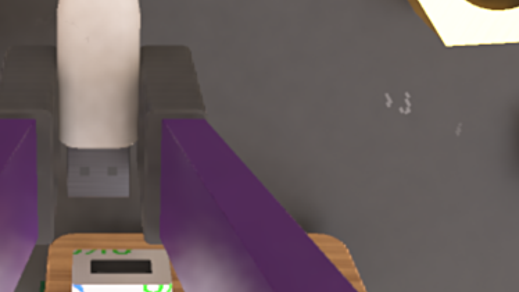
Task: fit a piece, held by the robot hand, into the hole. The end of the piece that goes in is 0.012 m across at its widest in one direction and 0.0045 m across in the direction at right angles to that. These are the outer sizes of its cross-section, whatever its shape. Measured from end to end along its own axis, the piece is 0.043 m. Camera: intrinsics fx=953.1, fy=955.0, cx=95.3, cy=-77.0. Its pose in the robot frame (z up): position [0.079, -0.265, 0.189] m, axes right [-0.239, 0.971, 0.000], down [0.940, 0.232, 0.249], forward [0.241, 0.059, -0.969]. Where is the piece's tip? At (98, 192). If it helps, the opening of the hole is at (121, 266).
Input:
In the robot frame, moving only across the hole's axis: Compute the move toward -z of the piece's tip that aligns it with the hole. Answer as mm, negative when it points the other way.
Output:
-1
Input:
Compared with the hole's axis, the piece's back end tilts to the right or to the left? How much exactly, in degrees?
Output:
0°
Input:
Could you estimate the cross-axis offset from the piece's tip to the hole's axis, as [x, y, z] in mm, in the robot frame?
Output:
[-1.1, 4.4, 0.6]
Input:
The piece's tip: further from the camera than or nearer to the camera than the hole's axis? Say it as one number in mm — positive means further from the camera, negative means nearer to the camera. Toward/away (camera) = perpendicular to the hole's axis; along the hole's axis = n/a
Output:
1
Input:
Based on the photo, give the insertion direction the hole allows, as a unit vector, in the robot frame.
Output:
[0.97, 0.24, 0.00]
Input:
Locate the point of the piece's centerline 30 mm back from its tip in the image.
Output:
(98, 47)
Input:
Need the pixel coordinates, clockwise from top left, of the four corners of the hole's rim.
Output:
(90, 259), (151, 259), (152, 273), (90, 273)
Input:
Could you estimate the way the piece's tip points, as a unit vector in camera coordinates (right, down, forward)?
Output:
[0.00, 0.97, 0.25]
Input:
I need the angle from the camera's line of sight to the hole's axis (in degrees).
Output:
56°
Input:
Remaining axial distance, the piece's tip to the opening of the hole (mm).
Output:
16 mm
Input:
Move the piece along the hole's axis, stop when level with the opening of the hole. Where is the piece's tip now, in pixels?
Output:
(98, 264)
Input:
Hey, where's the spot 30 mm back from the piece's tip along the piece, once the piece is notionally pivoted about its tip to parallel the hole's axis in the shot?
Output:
(98, 47)
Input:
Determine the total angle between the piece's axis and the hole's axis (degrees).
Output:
0°
